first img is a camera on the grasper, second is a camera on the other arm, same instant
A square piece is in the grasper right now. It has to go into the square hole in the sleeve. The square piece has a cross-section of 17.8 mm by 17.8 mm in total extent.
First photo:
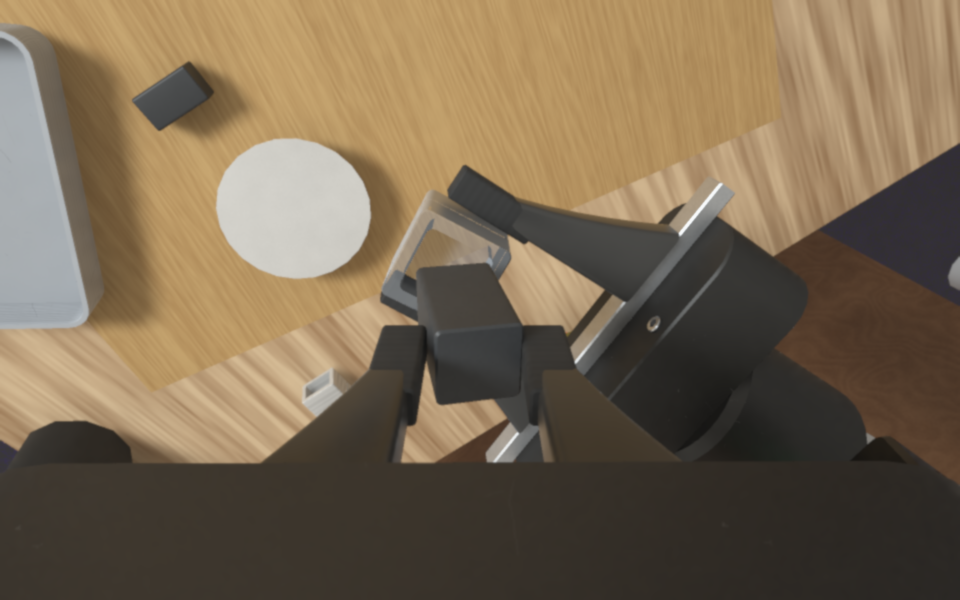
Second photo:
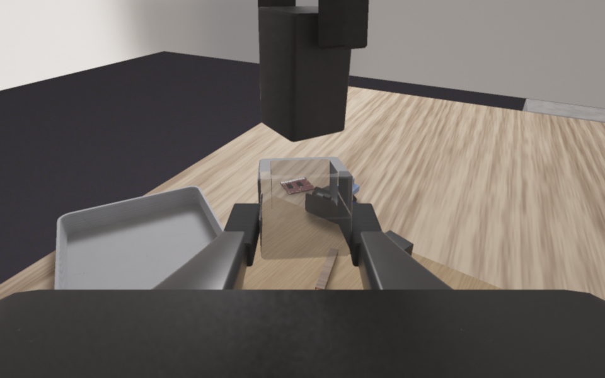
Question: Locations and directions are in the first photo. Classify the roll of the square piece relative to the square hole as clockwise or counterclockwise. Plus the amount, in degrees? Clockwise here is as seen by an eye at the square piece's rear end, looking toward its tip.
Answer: Counterclockwise, 28 degrees
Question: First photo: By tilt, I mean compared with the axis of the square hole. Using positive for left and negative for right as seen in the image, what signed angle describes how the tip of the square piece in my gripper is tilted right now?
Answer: 12°
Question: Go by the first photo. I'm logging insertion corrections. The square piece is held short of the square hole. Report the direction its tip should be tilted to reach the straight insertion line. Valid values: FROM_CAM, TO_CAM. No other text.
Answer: FROM_CAM
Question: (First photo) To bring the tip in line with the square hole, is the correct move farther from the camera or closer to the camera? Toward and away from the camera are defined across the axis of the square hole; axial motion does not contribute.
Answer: Closer
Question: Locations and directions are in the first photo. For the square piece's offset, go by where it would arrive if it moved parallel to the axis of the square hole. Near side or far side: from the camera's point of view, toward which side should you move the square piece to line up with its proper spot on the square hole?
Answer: Near side
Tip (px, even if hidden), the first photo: (453, 297)
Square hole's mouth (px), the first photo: (445, 274)
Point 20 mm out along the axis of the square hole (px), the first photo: (441, 304)
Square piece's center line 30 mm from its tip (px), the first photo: (479, 366)
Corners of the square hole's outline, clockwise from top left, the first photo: (429, 226), (495, 260), (460, 319), (397, 287)
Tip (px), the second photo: (302, 126)
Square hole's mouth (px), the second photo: (302, 166)
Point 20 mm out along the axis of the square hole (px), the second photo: (301, 97)
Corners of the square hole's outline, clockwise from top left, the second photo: (270, 160), (328, 158), (338, 173), (270, 175)
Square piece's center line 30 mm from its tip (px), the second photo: (305, 9)
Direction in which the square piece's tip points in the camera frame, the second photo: [-0.03, 0.87, 0.50]
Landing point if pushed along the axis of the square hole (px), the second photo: (302, 168)
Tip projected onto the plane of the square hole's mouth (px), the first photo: (455, 279)
